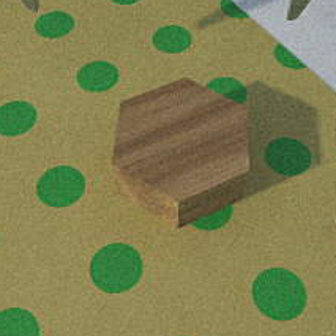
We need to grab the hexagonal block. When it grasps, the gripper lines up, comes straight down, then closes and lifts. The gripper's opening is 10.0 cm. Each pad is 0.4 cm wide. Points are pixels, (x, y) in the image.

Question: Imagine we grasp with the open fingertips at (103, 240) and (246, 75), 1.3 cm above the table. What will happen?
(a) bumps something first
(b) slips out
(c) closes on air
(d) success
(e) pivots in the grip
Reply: d
